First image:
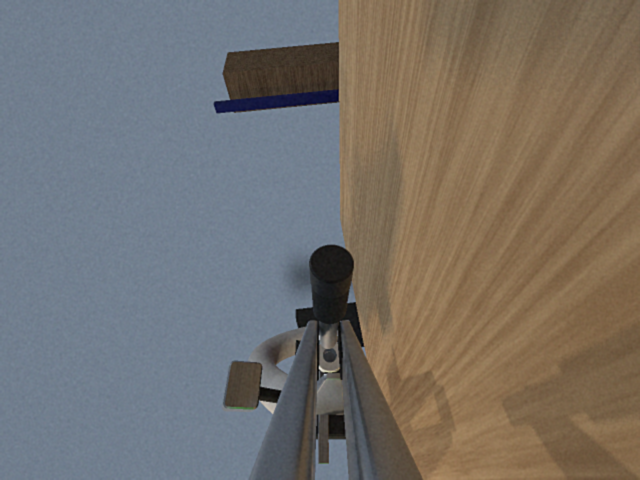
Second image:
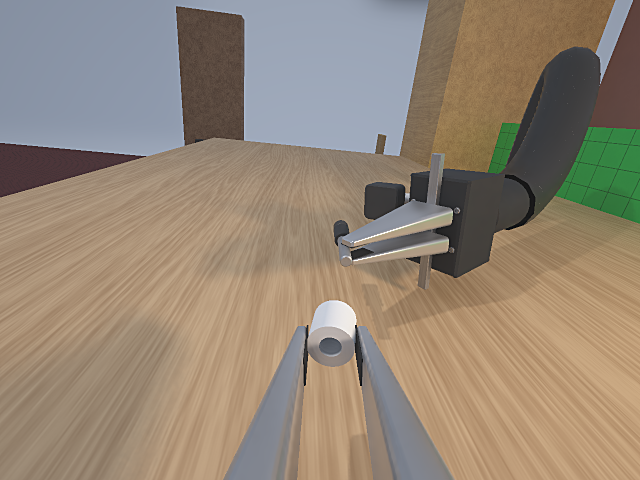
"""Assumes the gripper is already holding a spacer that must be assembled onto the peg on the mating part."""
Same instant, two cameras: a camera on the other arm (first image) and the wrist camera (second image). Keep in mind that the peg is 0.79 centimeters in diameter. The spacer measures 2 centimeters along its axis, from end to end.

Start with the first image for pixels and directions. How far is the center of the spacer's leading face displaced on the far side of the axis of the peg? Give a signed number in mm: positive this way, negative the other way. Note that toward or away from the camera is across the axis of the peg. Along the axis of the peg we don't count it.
9
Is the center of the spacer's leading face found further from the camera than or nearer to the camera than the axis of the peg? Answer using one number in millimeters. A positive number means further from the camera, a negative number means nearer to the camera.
9
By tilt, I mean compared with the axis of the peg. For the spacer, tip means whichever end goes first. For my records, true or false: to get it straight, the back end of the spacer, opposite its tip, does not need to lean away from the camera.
True
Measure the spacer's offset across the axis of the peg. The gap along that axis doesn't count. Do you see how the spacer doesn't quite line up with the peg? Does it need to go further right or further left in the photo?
It needs to go further left.
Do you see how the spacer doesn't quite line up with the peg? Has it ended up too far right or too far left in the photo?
It's ended up too far right.
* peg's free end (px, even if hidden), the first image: (328, 340)
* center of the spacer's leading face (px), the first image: (329, 355)
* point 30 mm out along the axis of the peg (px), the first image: (327, 357)
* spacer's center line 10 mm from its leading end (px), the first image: (329, 357)
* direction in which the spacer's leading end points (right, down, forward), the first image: [0.00, -0.48, -0.88]
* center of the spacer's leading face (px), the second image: (335, 318)
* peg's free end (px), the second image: (346, 261)
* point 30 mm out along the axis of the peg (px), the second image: (349, 284)
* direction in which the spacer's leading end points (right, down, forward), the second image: [0.13, -0.33, 0.94]
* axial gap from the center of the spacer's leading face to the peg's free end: 59 mm
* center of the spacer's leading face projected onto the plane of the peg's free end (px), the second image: (332, 264)
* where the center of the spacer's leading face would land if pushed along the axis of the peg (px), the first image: (331, 323)
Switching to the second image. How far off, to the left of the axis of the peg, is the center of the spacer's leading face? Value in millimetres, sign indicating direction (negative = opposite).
9
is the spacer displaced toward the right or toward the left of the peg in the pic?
toward the left
